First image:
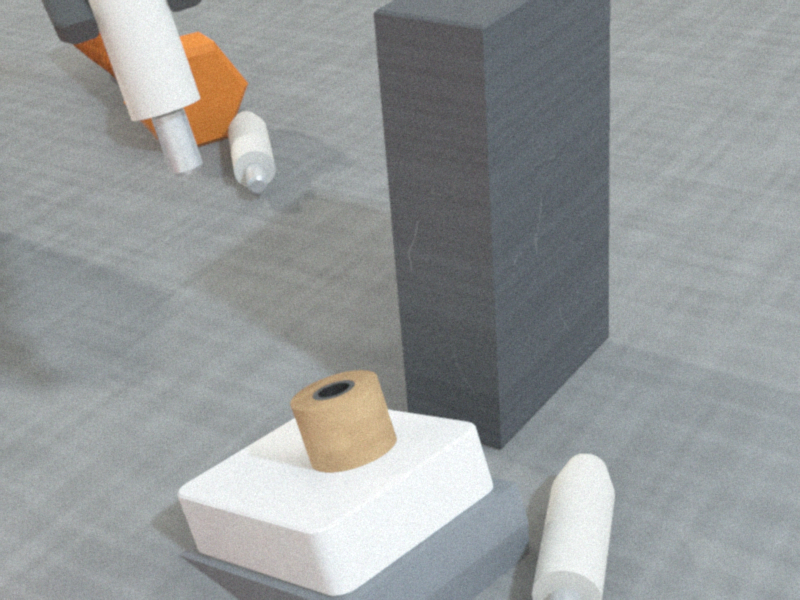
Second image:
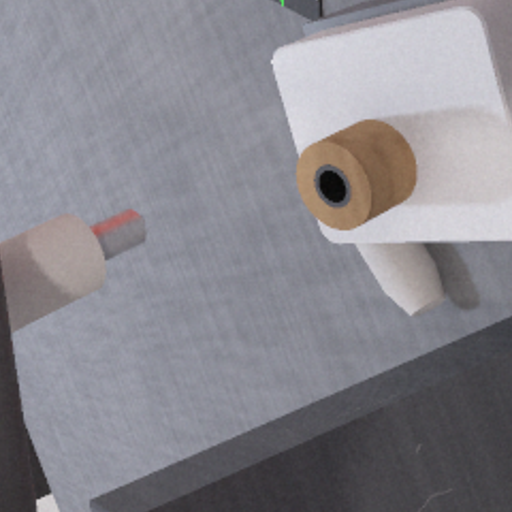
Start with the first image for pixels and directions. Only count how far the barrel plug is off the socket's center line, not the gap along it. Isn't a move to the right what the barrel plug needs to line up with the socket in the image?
Yes
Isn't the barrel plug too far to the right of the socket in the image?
No
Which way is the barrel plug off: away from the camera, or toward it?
toward
